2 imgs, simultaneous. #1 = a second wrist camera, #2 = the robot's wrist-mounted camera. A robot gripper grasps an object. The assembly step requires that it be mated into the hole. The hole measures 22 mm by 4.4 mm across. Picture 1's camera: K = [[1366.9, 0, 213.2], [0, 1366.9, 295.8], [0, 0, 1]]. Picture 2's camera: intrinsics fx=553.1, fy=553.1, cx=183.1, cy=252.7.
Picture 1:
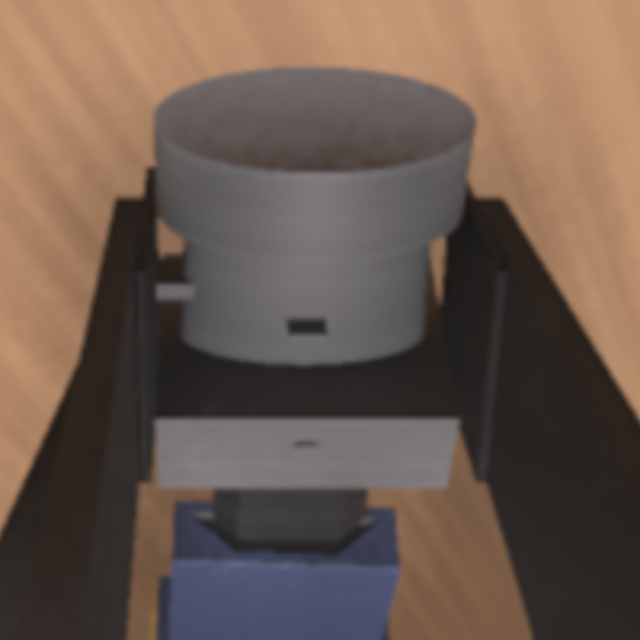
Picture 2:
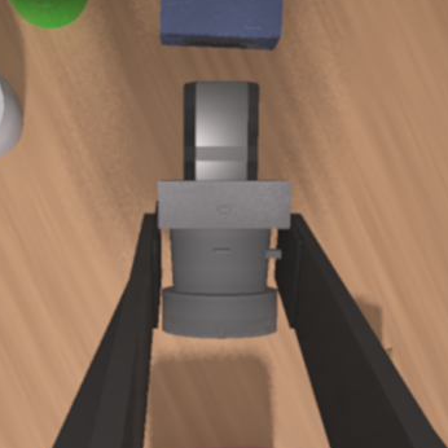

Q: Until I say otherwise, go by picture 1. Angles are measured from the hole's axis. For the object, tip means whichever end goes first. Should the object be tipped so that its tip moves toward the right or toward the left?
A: Its tip should move toward the left.

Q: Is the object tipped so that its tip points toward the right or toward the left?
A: Its tip points toward the right.

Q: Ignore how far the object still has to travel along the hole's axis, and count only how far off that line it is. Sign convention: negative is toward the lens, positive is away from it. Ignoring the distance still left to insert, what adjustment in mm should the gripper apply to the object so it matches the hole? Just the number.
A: 6.6

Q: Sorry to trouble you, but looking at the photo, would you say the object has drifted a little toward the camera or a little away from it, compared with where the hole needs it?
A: toward

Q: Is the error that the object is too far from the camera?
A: No

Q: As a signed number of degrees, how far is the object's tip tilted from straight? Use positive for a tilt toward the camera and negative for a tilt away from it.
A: +5.5°

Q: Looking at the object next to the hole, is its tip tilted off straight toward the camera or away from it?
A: Its tip is tilted off toward the camera.
